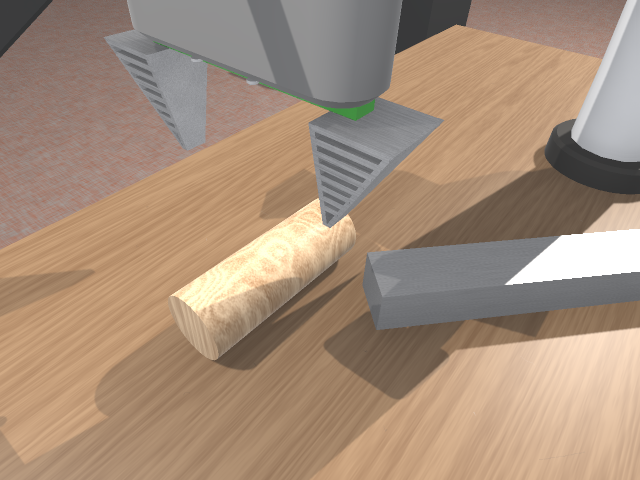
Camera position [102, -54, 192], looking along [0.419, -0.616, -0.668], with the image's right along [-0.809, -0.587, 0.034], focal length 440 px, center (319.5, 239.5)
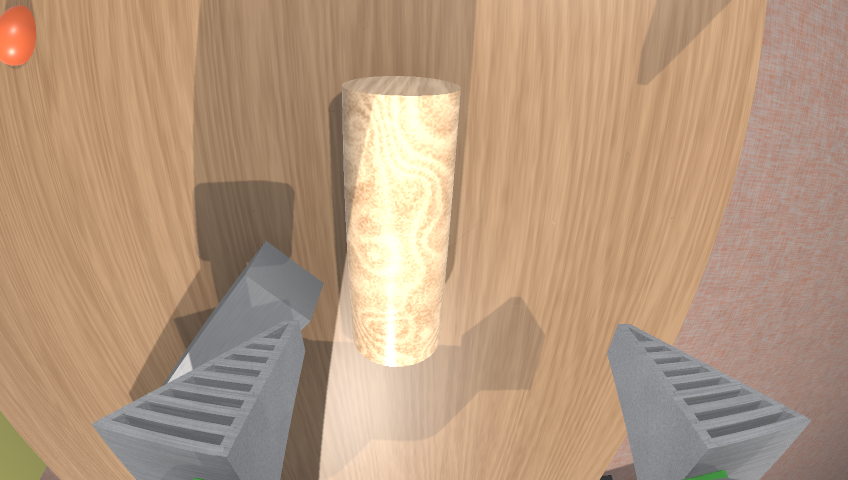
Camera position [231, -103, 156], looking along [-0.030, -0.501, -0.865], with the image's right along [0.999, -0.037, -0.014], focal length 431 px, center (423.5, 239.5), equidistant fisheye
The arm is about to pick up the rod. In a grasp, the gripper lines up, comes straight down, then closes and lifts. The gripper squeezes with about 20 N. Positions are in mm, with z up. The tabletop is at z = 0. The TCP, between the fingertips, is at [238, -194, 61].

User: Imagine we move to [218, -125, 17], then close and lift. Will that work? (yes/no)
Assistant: yes

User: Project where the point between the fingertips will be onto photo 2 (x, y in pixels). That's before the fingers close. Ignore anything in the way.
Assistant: [388, 80]
